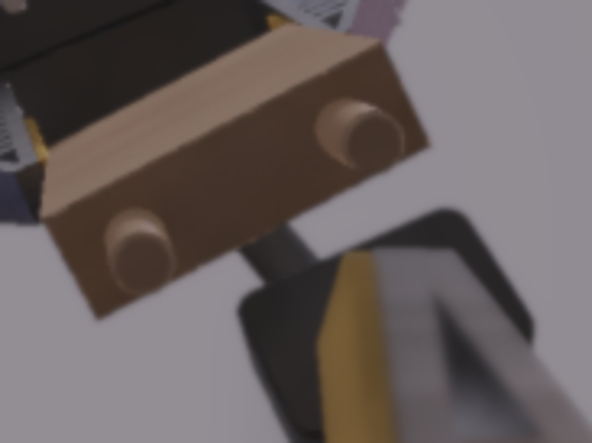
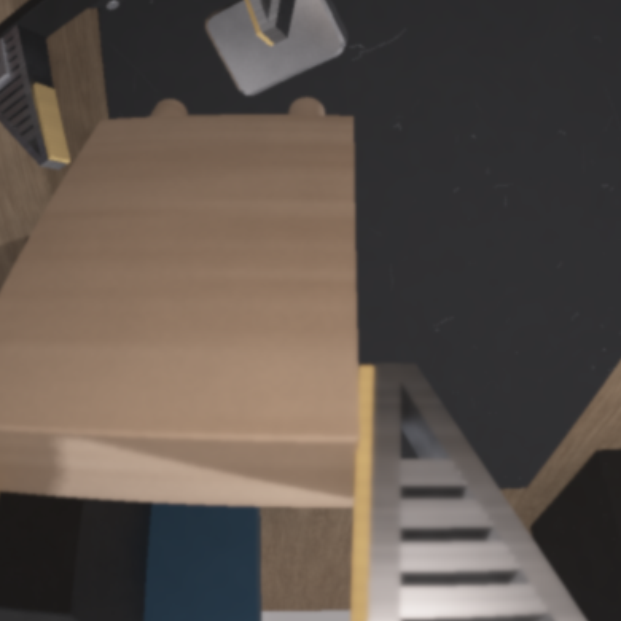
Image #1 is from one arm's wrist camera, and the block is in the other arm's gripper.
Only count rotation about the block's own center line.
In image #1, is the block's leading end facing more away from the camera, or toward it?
toward

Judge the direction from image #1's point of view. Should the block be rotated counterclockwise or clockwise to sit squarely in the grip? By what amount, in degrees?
5° clockwise

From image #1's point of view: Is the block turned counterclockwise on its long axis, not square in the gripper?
yes

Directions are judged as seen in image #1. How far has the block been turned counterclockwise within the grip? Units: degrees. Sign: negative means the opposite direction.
+5
